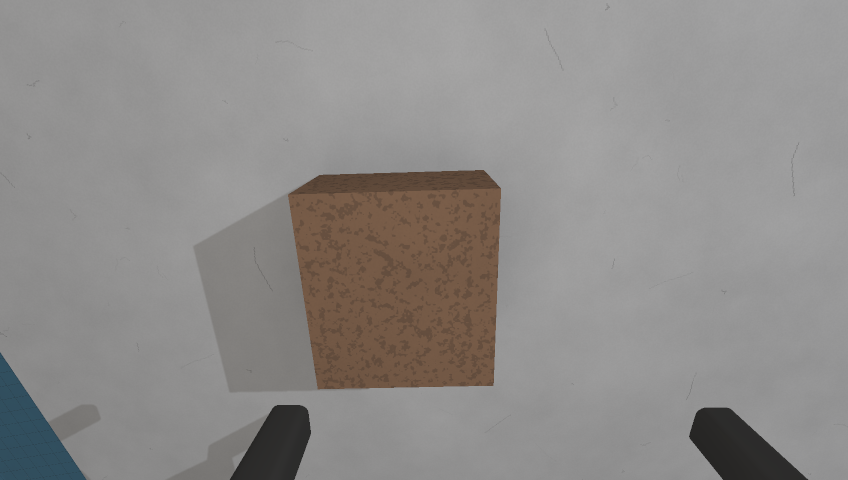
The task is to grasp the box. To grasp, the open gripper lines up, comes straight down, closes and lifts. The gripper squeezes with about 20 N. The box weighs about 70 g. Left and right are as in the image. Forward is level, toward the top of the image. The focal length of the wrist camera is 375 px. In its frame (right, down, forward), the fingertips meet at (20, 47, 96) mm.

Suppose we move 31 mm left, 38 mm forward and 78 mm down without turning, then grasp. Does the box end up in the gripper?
Yes.
